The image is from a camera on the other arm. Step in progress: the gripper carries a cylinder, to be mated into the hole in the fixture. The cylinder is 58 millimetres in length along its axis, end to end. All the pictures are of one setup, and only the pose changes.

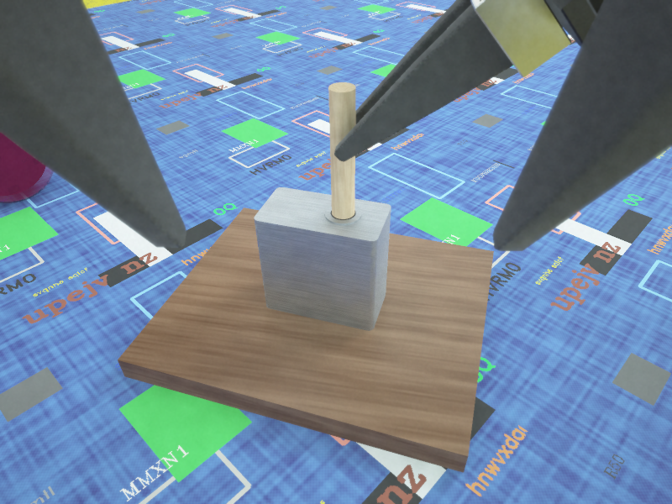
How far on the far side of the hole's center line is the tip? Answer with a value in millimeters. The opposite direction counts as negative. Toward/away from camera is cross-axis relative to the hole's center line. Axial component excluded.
0.0

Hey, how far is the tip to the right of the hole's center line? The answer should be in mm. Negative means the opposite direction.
0.0

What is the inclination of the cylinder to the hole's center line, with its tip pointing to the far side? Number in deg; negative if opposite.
0

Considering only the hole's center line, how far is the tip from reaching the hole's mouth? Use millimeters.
0.1 mm

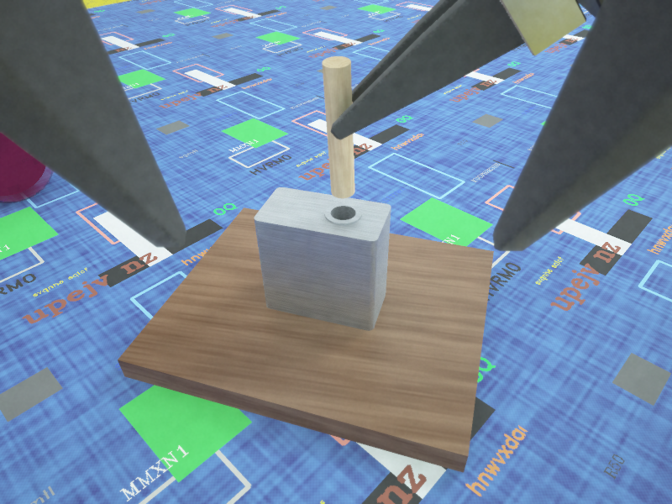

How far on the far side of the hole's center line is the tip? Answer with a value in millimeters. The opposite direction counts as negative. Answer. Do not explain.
0.0

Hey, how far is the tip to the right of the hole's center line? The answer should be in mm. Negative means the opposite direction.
0.0

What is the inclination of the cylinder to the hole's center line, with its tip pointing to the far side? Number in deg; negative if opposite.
5

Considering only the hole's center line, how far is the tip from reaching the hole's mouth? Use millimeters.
11.6 mm

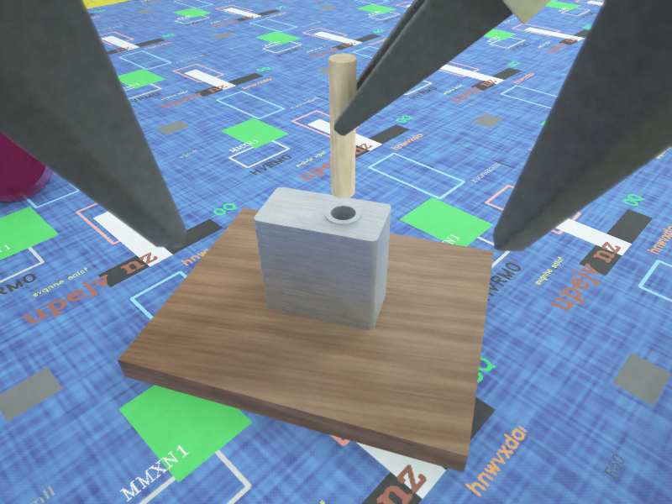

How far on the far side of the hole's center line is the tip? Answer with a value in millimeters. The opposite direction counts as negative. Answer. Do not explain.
0.0

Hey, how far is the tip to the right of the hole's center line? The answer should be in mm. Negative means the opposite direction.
0.0

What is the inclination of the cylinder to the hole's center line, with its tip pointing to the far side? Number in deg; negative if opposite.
0

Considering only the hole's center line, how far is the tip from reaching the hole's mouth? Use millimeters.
11.3 mm

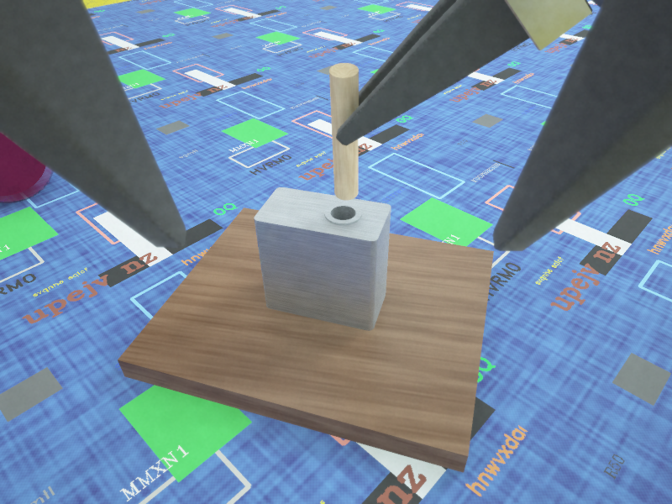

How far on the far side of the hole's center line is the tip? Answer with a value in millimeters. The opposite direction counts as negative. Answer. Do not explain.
0.0

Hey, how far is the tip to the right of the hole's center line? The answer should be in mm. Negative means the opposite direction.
1.5

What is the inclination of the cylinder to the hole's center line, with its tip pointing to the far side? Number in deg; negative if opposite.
10

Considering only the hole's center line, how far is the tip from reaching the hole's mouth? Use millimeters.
11.0 mm

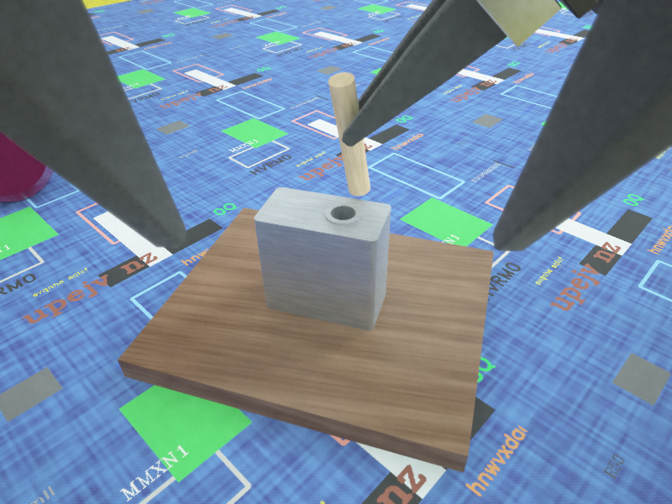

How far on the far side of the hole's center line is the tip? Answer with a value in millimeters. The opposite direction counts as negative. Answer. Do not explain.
17.1

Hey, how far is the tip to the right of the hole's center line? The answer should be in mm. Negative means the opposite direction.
7.6

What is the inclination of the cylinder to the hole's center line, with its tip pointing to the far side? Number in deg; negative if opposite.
11

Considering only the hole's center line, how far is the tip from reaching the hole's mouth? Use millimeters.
2.5 mm

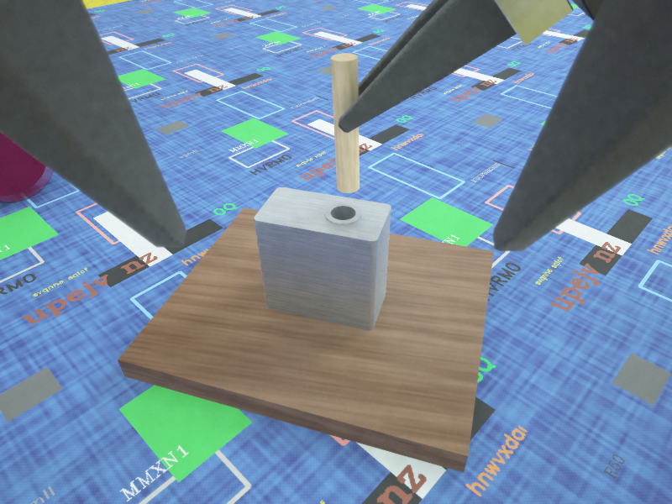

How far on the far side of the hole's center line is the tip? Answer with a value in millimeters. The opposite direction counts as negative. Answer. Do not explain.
8.8

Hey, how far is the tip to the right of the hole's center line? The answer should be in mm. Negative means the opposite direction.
2.4

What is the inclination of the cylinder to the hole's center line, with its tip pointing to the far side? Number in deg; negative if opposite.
-2

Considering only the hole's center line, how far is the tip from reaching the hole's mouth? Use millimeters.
8.2 mm
